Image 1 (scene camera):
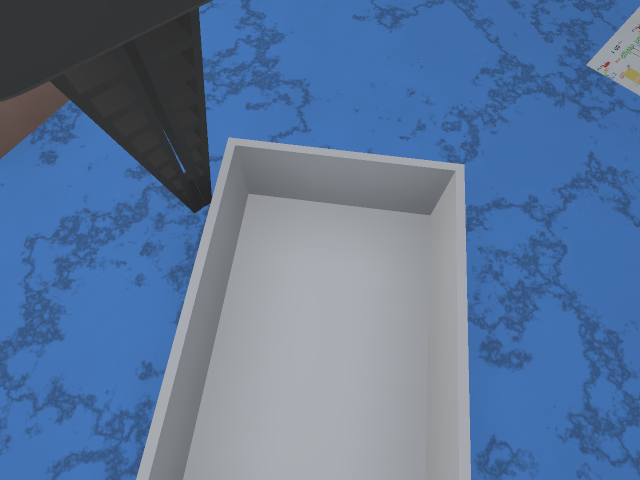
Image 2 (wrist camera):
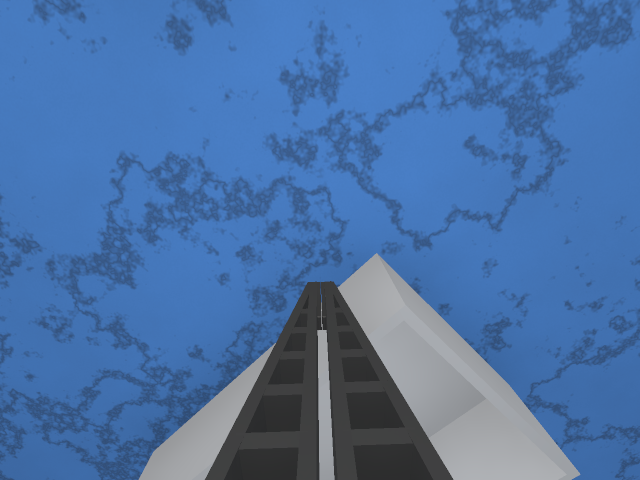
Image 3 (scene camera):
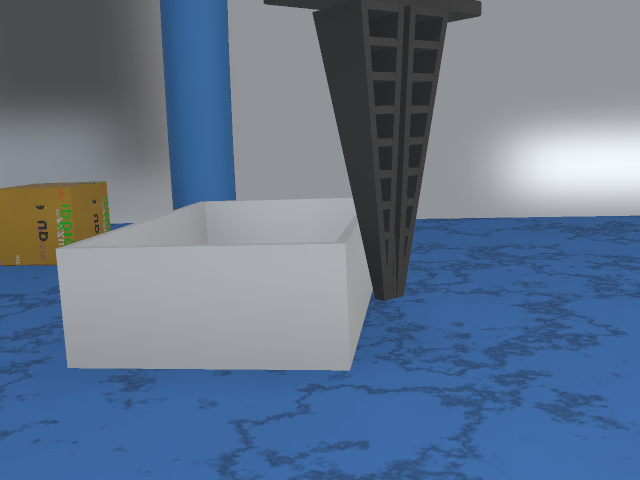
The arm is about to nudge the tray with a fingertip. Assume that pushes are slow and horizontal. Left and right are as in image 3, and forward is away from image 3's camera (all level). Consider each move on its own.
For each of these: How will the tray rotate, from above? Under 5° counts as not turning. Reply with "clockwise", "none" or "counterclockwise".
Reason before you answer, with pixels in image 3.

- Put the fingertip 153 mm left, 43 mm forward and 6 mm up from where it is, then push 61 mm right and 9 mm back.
Center of mass: [256, 277]
Path: [42, 276] to [172, 274]
Looking along the push, its line passes 45 mm right of the center of mass.
Pushing on the right turns it counterclockwise.
Answer: counterclockwise

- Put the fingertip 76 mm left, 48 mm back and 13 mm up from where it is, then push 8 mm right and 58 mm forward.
Center of mass: [256, 277]
Path: [166, 302] to [218, 266]
Looking along the push, its line passes 1 mm right of the center of mass.
That leaves almost no lever to turn it.
Answer: none

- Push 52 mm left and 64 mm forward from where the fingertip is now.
Center of mass: [256, 277]
Path: [389, 297] to [270, 270]
The line of the push goes through the center of mass.
The fingertip meets that side 43° from head-on, so it slides along it, and the force ends up left of the center of mass.
That turns it clockwise.
Answer: clockwise

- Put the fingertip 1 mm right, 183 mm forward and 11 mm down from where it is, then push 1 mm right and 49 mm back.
Center of mass: [256, 277]
Path: [363, 248] to [371, 262]
Looking along the push, its line passes 63 mm left of the center of mass.
Pushing on the left turns it clockwise.
Answer: clockwise

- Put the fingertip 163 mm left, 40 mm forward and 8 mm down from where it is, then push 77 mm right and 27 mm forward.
Center of mass: [256, 277]
Path: [21, 309] to [199, 289]
Looking along the push, its line passes 2 mm left of the center of mass.
That leaves almost no lever to turn it.
Answer: none
